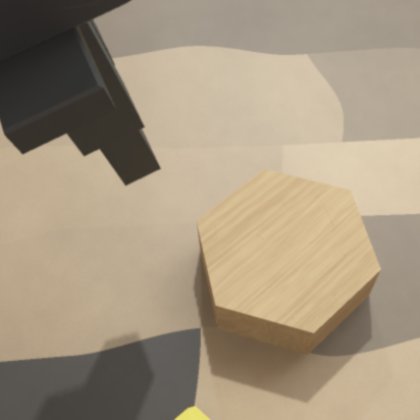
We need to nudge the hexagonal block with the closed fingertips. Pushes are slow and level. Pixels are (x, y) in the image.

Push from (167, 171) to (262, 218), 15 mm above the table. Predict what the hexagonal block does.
It slides, and turns clockwise by about 15° (seen from above).
